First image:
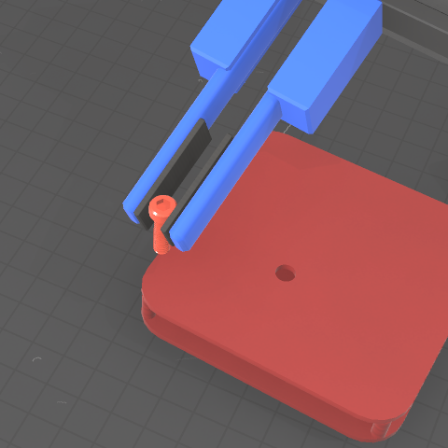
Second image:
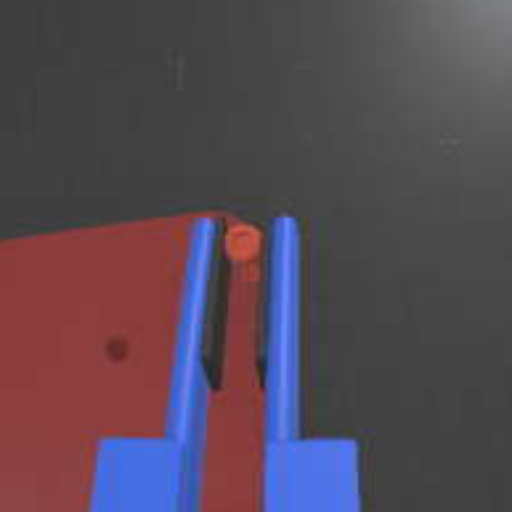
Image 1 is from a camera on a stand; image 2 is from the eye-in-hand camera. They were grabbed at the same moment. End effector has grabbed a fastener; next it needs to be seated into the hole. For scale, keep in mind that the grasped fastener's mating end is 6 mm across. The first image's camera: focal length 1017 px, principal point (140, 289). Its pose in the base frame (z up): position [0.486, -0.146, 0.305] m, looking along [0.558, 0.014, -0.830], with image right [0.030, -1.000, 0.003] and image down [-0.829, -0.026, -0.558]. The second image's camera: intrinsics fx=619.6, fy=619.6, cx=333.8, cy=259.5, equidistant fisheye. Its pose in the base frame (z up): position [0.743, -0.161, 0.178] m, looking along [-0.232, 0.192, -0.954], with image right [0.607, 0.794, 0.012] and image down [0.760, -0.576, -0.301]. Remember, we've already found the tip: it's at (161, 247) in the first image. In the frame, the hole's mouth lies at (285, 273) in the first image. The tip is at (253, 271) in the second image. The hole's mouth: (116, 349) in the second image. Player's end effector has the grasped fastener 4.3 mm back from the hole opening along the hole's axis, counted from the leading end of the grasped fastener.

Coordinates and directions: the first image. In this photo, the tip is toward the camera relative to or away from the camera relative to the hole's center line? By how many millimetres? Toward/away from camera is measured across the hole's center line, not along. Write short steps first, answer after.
The first image: tip at (161, 247), hole at (285, 273)
The second image: tip at (253, 271), hole at (116, 349)
Let g be the gap along the axis, d the offset away from the first image's camera, and s the offset to the right in the first image
s ≈ -43.4 mm
In the first image it looks -0.2 mm out along the axis: 0.58 g + 0.81 d + 0.09 s = -0.2
In the second image it looks -22.9 mm out along the axis: 0.36 g - 0.76 d + 0.54 s = -22.9
Solving: g = 4.4 mm, d = 1.4 mm
So: 1.4 mm away

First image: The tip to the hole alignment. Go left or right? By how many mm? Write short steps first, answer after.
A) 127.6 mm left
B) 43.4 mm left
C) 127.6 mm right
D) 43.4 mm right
Tip at (161, 247), hole at (285, 273)
Gap along the axis ≈ 4.3 mm
Pushed straight in, it lands at (161, 255)
Its miss has a component of 125.3 px left
Scale that way ≈ 2.89 px/mm
Offset = 125.3 / 2.89 = 43.4 mm
So: D
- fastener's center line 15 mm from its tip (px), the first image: (162, 221)
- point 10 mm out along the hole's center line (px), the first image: (289, 256)
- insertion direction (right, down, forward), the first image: [0.00, 0.56, 0.83]
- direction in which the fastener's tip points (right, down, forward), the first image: [0.00, 0.56, 0.83]
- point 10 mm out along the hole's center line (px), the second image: (104, 342)
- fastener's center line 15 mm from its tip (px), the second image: (246, 254)
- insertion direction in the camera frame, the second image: [-0.01, 0.30, 0.95]
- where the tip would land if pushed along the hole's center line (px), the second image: (255, 276)

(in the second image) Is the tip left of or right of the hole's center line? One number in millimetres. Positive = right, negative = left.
37.9
